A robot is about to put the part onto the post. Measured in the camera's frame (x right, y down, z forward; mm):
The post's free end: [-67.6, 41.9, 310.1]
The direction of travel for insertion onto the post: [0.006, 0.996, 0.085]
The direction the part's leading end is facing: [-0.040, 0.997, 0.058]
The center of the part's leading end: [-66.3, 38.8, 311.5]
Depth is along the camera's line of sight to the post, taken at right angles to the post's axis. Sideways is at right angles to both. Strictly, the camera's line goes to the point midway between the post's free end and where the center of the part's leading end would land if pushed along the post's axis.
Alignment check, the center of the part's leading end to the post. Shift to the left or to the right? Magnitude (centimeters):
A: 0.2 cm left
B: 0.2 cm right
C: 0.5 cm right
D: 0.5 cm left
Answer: A
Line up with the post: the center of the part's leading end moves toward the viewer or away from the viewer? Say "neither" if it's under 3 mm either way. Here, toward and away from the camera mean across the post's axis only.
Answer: neither
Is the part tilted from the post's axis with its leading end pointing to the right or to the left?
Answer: Left
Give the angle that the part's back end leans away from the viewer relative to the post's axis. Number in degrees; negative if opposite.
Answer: 1
